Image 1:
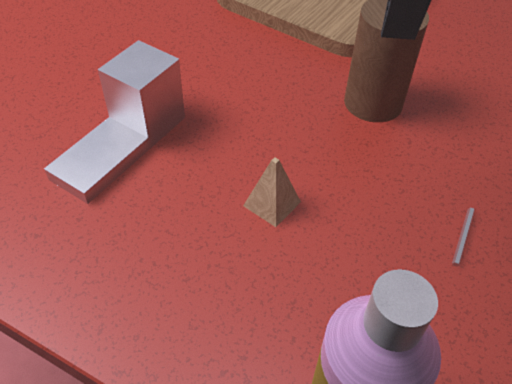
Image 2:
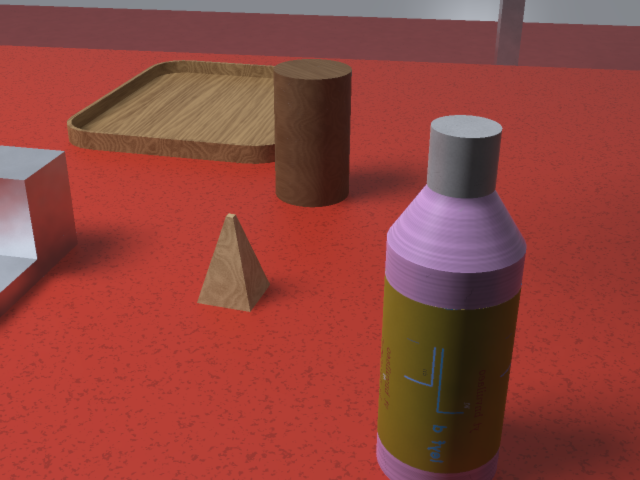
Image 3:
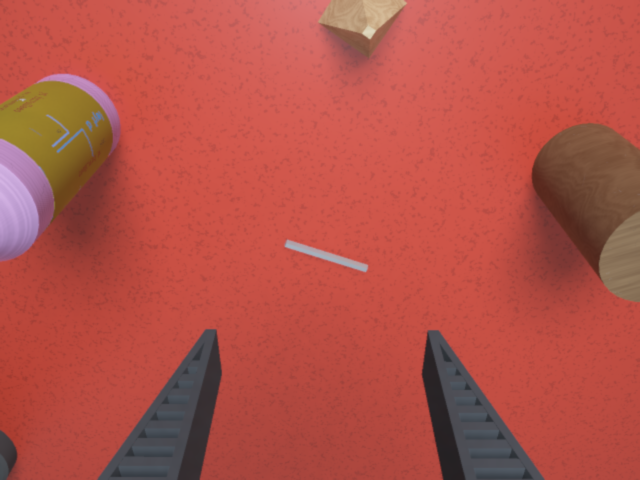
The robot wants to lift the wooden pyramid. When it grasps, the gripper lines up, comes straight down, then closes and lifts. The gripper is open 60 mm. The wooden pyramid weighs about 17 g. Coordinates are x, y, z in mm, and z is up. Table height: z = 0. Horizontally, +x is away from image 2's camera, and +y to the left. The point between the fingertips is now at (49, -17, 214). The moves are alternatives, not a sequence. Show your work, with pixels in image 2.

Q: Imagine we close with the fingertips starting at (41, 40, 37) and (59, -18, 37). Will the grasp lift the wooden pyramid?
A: Open fingertips: (241, 252) and (333, 240)
Their height above the table: 37 mm
Way in: a finger hits the wooden pyramid at (234, 225).
Answer: No.

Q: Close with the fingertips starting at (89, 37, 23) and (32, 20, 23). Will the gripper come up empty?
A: Open fingertips: (252, 237) and (273, 278)
Their height above the table: 23 mm
Way in: clear.
The fingers overlap it by 11 mm from their tips.
They meet a corner or a slope.
That's too steep for friction to hold.
Answer: Yes

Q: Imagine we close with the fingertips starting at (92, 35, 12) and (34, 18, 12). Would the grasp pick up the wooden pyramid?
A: Open fingertips: (255, 250) and (276, 292)
Their height above the table: 12 mm
Way in: clear.
The fingers overlap it by 18 mm from their tips.
They meet a corner or a slope.
That's too steep for friction to hold.
Answer: No

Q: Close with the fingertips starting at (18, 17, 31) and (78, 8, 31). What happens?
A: Open fingertips: (277, 279) and (295, 235)
Their height above the table: 31 mm
Way in: clear.
Between the pads: nothing. They close 16 mm to the side of it.
Answer: The fingers miss it, and close on air.
